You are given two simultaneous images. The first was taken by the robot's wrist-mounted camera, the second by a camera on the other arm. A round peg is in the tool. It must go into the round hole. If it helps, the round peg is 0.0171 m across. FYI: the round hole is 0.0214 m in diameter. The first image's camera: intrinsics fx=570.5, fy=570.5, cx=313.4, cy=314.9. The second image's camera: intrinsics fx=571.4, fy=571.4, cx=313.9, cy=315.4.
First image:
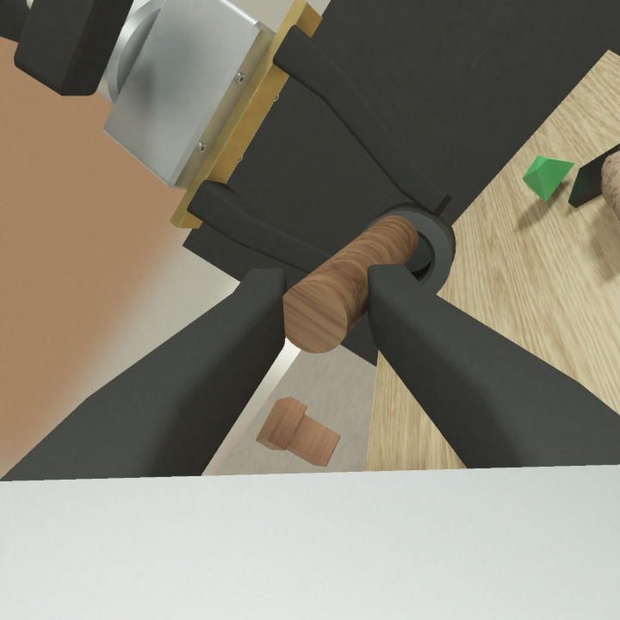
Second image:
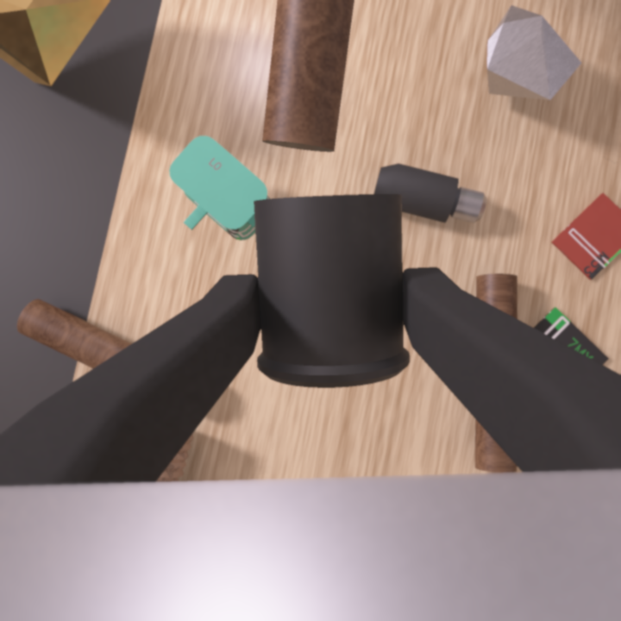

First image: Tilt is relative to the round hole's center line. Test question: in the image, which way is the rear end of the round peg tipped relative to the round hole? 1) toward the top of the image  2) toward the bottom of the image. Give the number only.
2
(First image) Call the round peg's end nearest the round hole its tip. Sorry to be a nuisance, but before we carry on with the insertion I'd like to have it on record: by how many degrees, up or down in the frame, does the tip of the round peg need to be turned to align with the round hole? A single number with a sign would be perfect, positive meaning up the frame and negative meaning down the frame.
-7°
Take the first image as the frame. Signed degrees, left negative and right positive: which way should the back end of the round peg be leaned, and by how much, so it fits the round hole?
+7°
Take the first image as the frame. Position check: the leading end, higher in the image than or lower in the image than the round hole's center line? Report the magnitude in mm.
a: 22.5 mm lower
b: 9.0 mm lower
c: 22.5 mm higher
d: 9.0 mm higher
d
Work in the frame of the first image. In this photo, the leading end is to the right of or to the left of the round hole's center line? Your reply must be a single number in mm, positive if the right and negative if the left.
-1.9
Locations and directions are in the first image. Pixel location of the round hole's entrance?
(402, 259)
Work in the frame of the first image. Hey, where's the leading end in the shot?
(394, 239)
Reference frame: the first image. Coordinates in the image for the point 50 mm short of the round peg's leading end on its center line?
(352, 279)
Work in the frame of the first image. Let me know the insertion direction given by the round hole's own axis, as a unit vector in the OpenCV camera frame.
[0.24, -0.23, 0.94]
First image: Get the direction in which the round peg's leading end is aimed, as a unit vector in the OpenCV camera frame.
[0.35, -0.34, 0.87]
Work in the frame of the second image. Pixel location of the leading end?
(298, 146)
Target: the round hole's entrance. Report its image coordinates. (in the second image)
(327, 198)
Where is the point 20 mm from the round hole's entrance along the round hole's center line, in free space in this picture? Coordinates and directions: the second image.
(324, 114)
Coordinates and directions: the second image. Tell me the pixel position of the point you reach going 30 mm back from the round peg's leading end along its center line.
(315, 7)
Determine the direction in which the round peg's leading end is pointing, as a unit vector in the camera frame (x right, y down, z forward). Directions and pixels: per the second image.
[-0.13, 0.97, 0.20]
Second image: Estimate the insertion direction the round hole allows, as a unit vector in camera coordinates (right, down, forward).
[0.04, 0.99, 0.17]
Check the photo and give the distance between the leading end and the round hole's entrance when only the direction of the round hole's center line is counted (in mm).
12.0 mm
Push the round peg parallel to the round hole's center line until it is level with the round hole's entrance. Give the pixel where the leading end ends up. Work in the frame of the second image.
(300, 198)
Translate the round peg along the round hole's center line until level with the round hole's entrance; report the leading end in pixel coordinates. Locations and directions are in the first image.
(397, 235)
